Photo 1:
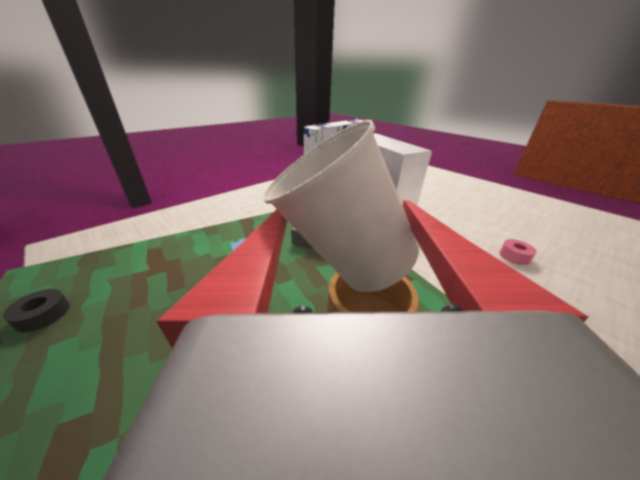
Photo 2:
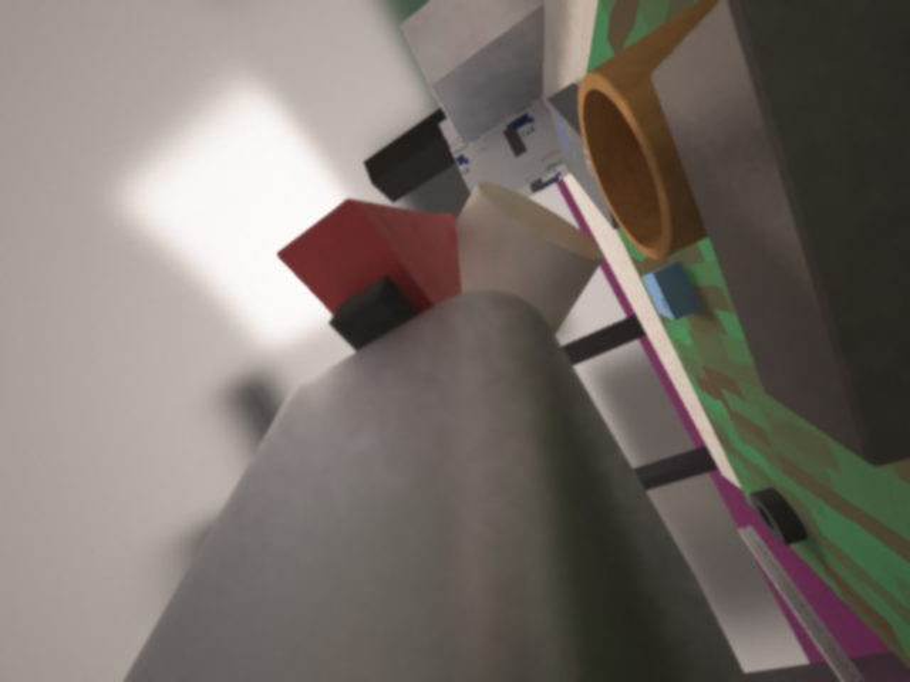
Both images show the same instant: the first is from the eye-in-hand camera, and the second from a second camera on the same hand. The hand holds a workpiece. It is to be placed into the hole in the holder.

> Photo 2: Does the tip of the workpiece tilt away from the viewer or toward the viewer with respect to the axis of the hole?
toward

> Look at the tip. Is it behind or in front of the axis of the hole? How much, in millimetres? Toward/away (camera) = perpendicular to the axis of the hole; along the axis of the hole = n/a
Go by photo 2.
in front, 1.3 mm

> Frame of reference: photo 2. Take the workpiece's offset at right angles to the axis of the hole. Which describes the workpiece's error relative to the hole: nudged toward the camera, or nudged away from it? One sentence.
It's nudged toward the camera.

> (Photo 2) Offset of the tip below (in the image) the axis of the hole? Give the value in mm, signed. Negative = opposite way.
+0.3
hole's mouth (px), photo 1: (372,289)
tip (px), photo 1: (379,260)
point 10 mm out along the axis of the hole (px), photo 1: (375,277)
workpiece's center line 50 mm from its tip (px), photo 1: (332,188)
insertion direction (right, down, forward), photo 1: [-0.03, 0.83, 0.55]
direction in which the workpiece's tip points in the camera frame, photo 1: [0.55, 0.72, 0.42]
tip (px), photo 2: (541,218)
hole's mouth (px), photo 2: (618,174)
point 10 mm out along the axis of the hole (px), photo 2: (585,193)
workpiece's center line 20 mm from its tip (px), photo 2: (508,272)
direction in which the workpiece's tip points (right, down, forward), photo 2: [0.42, -0.73, -0.54]
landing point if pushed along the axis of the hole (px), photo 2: (620,175)
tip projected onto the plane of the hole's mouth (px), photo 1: (373,291)

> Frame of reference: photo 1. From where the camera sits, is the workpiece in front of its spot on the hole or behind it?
in front

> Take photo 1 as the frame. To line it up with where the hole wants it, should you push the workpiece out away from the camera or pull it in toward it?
Push out
